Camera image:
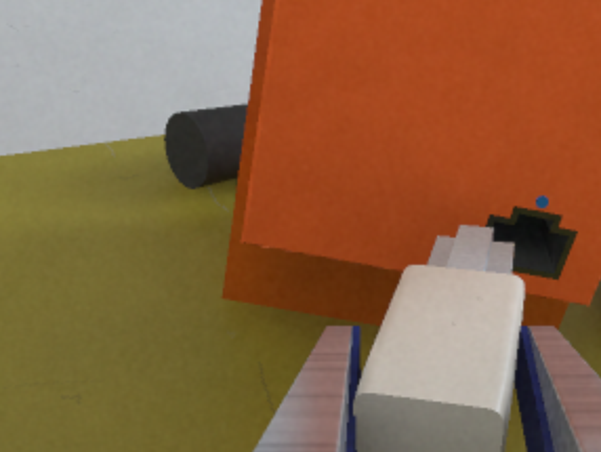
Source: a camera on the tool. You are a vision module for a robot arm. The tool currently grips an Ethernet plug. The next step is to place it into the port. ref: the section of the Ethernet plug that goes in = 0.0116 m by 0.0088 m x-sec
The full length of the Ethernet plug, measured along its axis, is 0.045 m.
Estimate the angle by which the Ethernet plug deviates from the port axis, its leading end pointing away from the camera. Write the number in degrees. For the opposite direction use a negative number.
9
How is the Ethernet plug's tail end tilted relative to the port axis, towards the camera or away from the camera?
towards
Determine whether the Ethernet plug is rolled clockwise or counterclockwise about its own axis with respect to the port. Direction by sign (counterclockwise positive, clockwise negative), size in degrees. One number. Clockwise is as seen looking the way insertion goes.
12
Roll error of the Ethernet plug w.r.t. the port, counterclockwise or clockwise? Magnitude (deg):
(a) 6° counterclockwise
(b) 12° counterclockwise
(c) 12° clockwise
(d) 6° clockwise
b
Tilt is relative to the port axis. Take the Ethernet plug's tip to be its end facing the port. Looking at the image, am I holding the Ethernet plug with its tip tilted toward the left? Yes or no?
No
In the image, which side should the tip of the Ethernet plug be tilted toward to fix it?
Left
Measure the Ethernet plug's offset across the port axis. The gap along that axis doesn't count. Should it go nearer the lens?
No
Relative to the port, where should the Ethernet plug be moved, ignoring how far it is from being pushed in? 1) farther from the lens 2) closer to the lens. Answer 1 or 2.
1
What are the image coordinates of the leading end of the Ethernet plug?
[474, 258]
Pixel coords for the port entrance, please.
[524, 247]
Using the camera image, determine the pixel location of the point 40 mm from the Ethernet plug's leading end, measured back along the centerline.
[433, 417]
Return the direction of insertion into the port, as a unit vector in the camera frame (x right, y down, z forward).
[0.00, -0.57, 0.82]
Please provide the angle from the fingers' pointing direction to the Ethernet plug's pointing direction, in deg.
14°
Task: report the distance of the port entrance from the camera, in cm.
13.7 cm
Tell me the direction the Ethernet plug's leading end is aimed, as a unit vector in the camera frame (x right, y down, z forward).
[0.20, -0.47, 0.86]
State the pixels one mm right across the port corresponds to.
6.3
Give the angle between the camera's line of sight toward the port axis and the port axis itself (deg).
33°
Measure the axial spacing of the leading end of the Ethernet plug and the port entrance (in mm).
7 mm
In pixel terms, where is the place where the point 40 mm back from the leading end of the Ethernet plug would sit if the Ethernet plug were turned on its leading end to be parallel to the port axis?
[505, 449]
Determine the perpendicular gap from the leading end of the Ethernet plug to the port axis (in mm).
9 mm
